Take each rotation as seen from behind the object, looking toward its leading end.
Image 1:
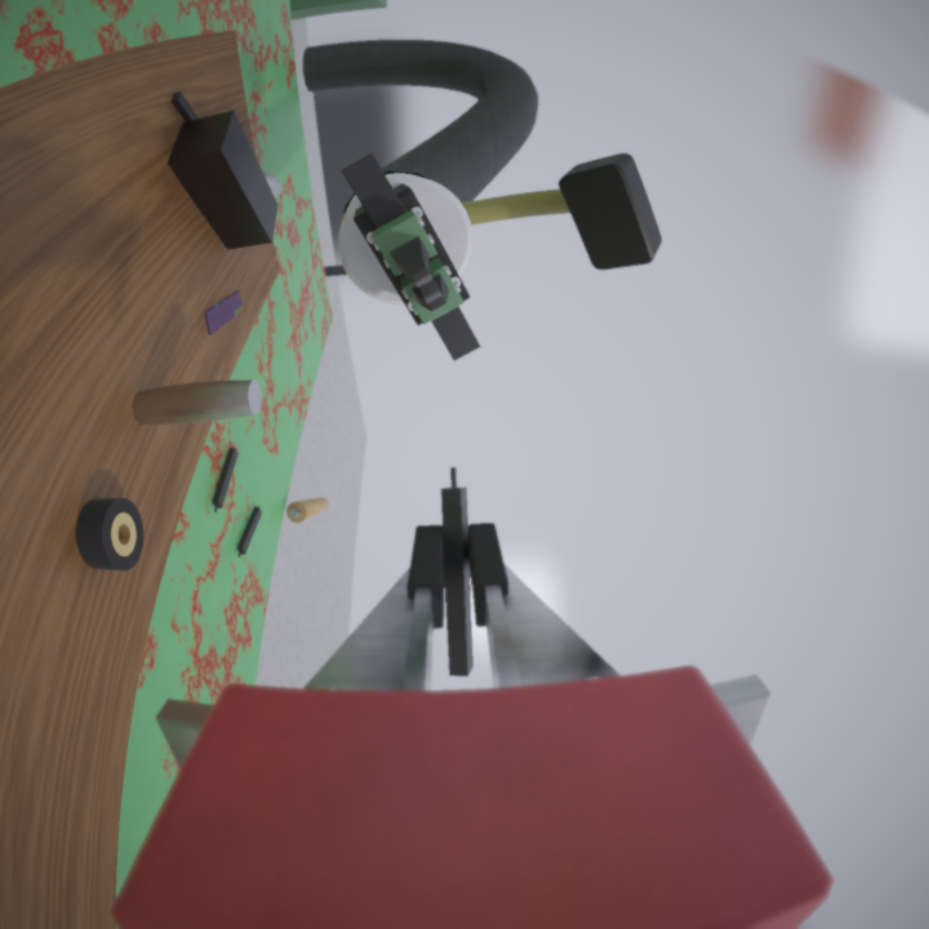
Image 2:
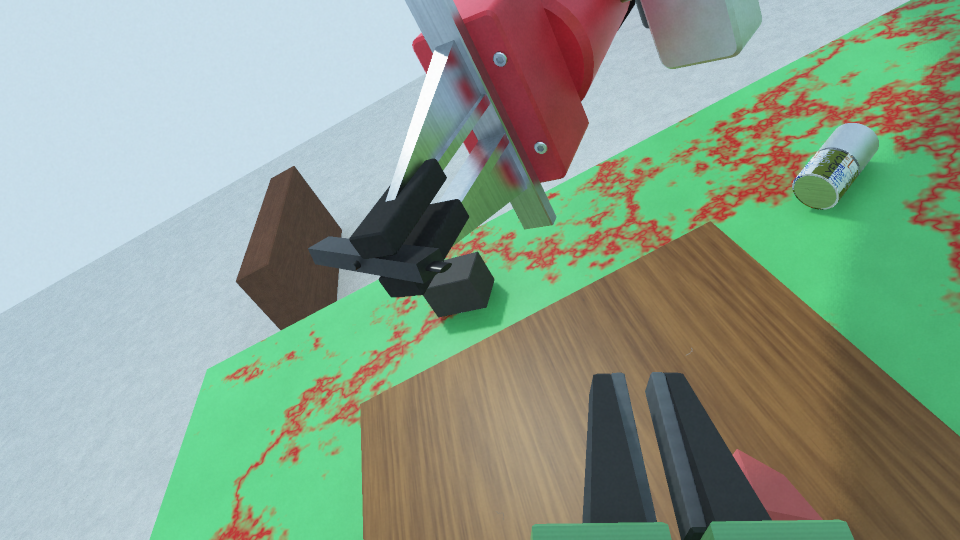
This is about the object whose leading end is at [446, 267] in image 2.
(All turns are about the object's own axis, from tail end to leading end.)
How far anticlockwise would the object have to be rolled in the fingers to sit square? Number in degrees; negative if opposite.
-13
